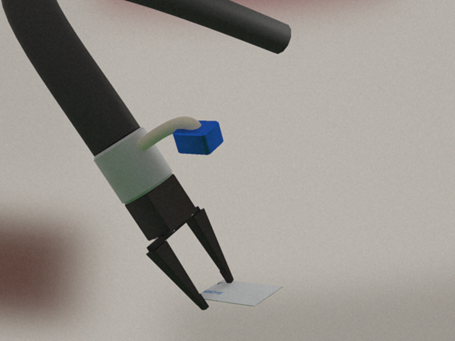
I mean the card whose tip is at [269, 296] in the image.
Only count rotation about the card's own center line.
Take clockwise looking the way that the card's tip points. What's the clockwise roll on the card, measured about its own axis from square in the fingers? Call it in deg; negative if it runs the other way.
-13.6
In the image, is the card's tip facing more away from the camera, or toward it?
Toward
